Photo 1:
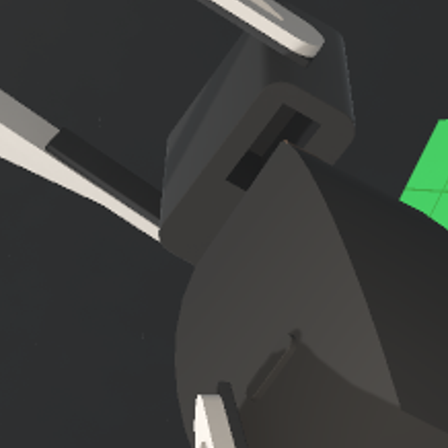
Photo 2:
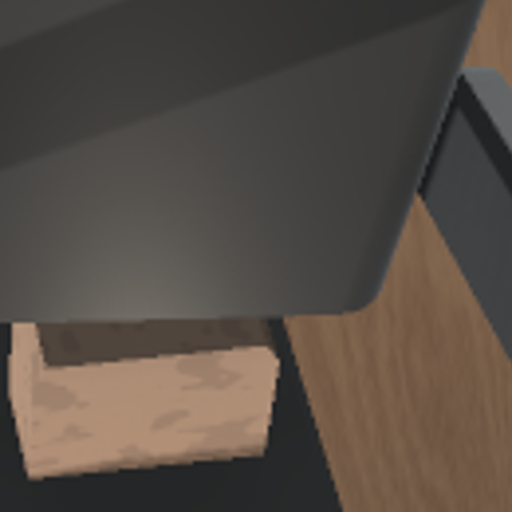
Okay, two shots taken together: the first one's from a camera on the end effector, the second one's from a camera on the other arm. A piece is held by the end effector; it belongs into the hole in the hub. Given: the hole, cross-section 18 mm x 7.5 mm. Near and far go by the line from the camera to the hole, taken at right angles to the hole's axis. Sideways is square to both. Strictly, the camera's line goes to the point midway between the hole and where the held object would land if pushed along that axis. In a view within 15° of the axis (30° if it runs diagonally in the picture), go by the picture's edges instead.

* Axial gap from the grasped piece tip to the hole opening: 11.0 mm
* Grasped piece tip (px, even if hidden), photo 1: (273, 187)
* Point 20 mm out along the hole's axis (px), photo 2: (127, 394)
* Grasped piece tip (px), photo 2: (145, 318)

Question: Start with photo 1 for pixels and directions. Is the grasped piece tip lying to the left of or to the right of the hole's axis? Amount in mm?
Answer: 0.1 mm left
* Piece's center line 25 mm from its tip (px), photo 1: (303, 263)
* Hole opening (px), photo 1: (272, 152)

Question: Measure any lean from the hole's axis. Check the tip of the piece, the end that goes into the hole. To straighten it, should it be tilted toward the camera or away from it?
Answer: Toward the camera

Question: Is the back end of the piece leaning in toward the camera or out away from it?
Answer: toward
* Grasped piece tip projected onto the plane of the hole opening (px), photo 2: (173, 219)
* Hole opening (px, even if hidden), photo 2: (177, 220)
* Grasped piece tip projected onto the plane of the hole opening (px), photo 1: (272, 154)
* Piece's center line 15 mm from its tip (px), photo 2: (134, 421)
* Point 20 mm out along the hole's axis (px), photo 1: (274, 214)

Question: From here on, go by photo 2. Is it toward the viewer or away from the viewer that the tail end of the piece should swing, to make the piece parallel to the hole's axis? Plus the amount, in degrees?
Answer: 9 degrees toward

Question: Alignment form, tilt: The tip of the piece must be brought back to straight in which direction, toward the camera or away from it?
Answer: The tip must be brought back 9° away from the camera.
